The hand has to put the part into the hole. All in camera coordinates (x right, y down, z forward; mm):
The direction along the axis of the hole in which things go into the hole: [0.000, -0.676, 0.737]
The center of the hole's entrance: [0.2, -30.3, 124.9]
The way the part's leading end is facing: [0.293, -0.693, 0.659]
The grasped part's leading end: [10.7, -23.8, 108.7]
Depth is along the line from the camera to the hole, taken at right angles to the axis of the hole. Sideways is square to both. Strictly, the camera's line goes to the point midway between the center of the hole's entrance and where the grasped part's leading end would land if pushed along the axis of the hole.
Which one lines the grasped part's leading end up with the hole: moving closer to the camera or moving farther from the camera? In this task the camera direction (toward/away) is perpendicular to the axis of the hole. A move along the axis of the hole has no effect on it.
Farther
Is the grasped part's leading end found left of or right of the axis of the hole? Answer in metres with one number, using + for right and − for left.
+0.011
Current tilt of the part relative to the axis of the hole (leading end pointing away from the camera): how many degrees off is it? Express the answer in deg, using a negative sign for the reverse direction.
-2
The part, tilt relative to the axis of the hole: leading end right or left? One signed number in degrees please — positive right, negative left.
+17
